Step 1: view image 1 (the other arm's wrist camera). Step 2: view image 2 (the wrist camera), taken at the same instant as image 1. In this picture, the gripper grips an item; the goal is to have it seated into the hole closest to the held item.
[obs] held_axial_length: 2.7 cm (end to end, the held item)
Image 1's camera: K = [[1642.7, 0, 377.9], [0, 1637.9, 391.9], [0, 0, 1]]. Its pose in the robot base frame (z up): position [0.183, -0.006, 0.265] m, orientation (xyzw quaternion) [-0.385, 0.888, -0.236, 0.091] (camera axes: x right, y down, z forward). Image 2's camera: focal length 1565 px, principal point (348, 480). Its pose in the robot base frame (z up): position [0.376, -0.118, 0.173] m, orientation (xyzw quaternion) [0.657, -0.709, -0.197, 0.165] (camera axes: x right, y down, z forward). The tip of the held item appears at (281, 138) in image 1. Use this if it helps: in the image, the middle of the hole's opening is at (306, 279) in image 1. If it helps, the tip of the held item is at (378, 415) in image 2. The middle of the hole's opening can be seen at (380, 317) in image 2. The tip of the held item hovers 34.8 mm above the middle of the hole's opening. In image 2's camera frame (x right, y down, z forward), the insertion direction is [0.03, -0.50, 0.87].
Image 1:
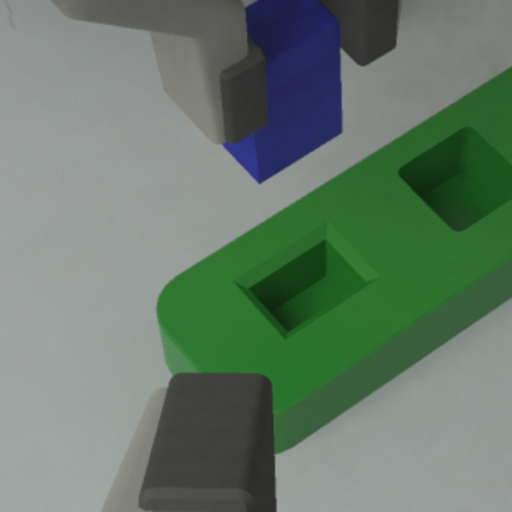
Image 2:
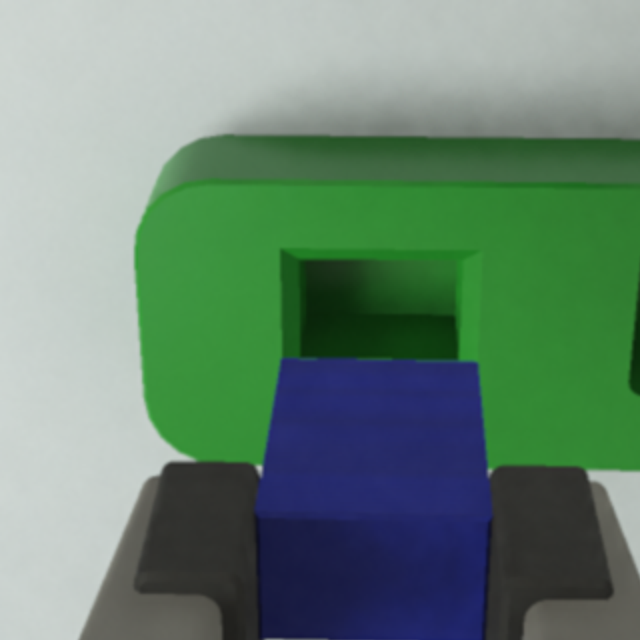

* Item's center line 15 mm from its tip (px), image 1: (276, 78)
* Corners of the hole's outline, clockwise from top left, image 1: (247, 282), (325, 232), (365, 275), (287, 326)
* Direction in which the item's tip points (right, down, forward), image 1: [0.00, 0.50, 0.87]
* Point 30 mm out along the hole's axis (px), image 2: (377, 449)
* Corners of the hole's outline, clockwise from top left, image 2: (298, 265), (464, 267), (459, 367), (299, 365)
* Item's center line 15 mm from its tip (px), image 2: (375, 500)
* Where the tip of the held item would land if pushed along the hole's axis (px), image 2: (381, 266)
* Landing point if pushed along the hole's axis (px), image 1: (287, 257)

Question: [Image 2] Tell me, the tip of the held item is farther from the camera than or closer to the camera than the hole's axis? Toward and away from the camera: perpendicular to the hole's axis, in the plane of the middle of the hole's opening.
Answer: Closer

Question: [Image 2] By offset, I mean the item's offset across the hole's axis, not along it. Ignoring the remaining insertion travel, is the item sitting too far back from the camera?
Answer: No.

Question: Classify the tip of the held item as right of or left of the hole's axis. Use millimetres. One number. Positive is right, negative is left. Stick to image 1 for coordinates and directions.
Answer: -3

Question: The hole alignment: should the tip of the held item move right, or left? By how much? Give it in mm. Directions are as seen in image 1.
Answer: 3 mm right

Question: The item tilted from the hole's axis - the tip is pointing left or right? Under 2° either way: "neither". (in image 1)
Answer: neither

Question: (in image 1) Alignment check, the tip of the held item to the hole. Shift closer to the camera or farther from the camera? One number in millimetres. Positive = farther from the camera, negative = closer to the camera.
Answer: -5

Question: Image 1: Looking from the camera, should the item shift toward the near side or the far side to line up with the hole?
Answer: Near side
